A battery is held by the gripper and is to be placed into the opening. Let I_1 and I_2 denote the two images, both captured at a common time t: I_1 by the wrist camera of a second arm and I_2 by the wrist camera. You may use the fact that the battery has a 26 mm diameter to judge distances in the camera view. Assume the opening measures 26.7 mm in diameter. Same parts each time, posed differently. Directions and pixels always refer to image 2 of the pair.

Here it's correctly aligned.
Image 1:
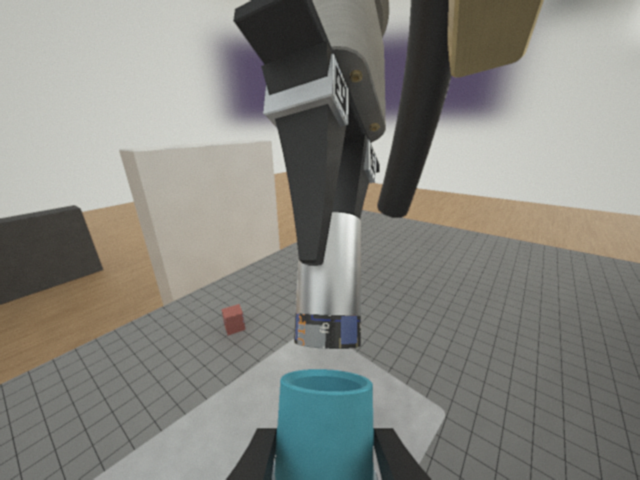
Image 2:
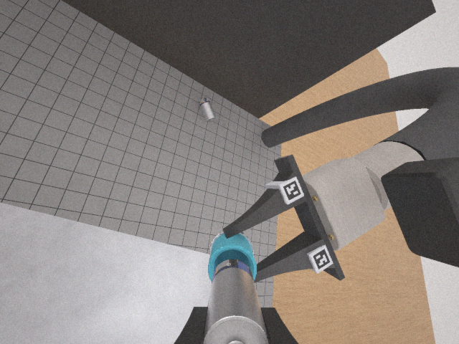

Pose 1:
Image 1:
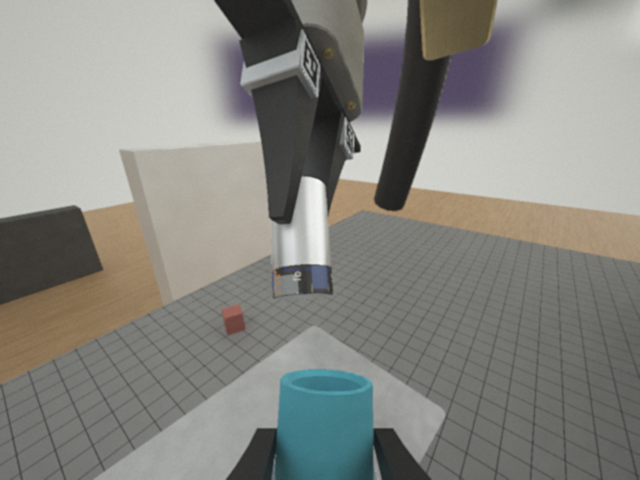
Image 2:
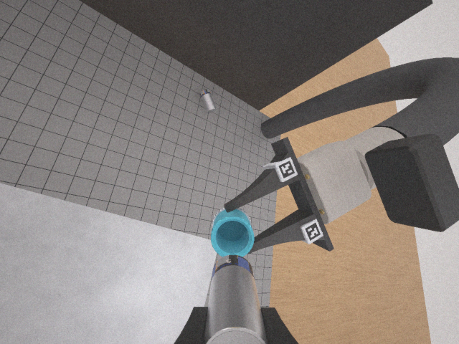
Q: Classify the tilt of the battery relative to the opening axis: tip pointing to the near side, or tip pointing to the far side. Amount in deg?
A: 6° to the near side
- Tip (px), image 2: [232, 273]
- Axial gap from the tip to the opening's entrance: 30.2 mm

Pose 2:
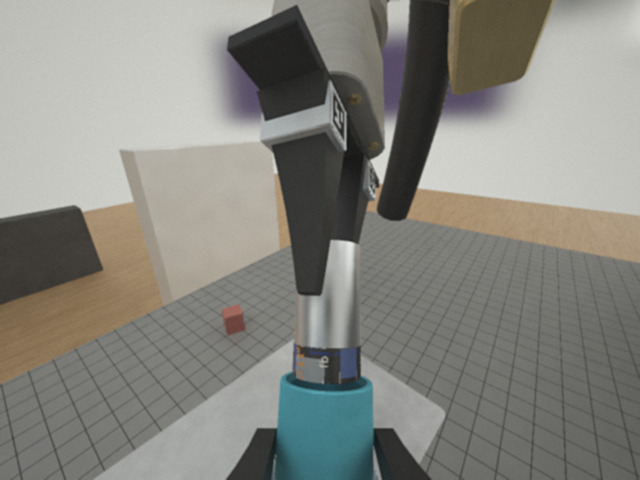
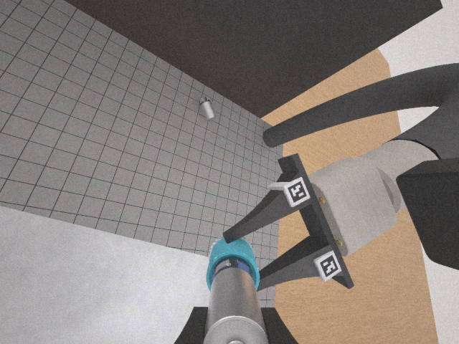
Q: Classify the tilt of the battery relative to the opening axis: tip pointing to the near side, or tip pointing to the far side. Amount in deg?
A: 0°
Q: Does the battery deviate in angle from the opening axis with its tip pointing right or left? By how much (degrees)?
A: 0°
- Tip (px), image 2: [232, 279]
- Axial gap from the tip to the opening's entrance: 1.4 mm

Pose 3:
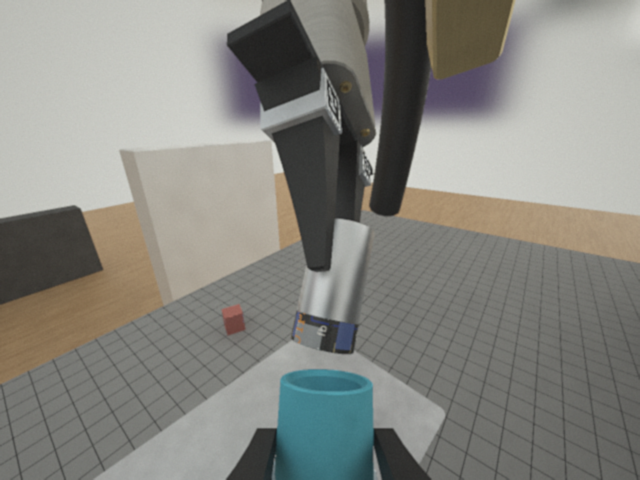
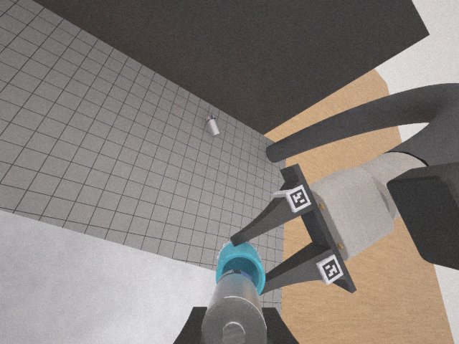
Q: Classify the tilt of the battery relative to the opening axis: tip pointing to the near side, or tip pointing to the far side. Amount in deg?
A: 10° to the far side
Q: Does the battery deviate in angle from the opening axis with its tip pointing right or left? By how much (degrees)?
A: 2° right
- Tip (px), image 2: [236, 291]
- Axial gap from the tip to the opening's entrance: 11.4 mm
